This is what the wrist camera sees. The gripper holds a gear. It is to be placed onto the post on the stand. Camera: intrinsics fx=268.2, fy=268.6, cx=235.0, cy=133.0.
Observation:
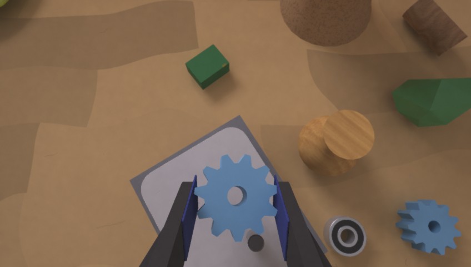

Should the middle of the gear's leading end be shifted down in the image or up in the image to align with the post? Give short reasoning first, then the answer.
Leading end at (233, 195), post at (256, 243)
Gap along the axis ≈ 4.5 mm
Pushed straight on, it lands at (233, 195)
Its miss has a component of 47.7 px up in the image
Scale that way ≈ 2.19 px/mm
Offset = 47.7 / 2.19 = 21.8 mm
So: down
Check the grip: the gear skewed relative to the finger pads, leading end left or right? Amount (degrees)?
6° left
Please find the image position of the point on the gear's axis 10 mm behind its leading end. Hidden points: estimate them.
(236, 195)
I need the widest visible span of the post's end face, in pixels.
15
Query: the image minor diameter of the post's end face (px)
14
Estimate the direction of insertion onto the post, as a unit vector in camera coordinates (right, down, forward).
[0.00, 0.23, 0.97]
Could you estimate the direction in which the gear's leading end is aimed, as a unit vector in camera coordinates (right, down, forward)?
[-0.10, 0.21, 0.97]
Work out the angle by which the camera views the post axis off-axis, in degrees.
10
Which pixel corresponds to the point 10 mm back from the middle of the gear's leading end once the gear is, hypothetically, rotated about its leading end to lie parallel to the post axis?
(233, 195)
